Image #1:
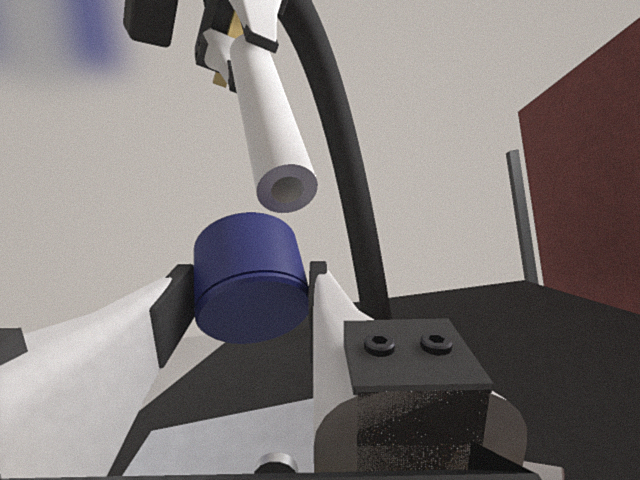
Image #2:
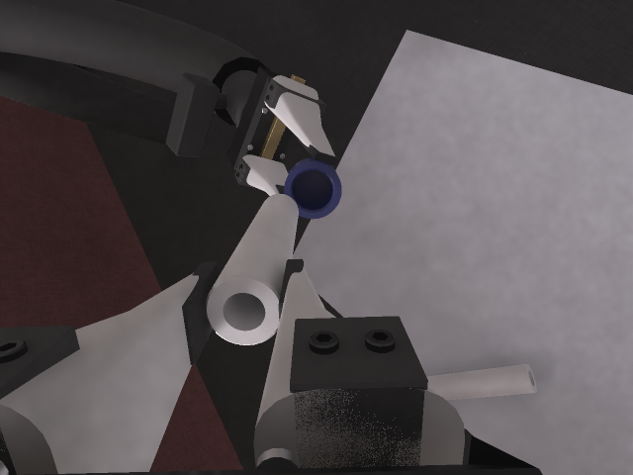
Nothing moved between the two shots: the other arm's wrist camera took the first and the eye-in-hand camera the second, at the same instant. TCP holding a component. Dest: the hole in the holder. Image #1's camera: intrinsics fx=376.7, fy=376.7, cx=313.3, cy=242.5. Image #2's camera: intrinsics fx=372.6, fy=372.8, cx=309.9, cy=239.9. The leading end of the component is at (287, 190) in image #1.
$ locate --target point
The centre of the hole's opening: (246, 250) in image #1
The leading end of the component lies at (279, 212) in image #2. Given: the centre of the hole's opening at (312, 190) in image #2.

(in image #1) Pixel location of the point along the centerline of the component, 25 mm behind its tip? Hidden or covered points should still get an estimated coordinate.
(277, 152)

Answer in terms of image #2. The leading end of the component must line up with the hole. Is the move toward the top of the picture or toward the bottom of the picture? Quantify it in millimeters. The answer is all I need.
11 mm up

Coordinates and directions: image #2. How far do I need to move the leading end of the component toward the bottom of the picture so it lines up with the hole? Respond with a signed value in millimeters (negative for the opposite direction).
-11

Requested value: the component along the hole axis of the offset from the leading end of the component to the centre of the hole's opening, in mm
14

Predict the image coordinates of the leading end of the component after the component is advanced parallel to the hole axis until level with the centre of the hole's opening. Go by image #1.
(294, 214)

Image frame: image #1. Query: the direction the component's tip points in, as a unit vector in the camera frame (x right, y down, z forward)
[0.22, 0.72, -0.65]

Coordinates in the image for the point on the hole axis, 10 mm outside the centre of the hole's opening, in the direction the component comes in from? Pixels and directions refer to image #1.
(243, 231)

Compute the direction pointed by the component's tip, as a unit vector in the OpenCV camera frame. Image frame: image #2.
[0.00, -0.30, 0.95]

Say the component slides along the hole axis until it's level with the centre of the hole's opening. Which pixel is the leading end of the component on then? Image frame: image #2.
(281, 207)

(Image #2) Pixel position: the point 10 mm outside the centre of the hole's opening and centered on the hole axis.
(312, 193)

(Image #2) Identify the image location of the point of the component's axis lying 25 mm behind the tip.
(276, 222)
